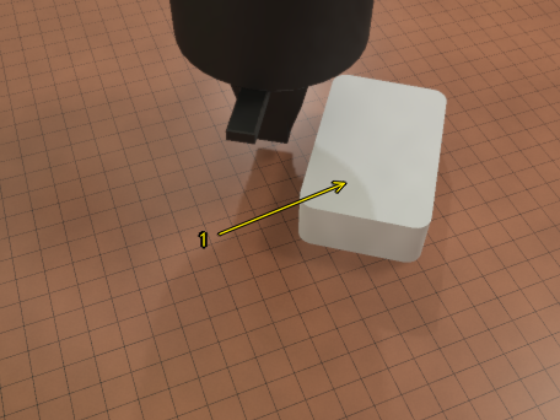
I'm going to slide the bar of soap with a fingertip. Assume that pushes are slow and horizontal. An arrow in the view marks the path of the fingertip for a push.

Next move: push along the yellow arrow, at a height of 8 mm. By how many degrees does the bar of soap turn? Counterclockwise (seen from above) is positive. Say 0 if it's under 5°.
11
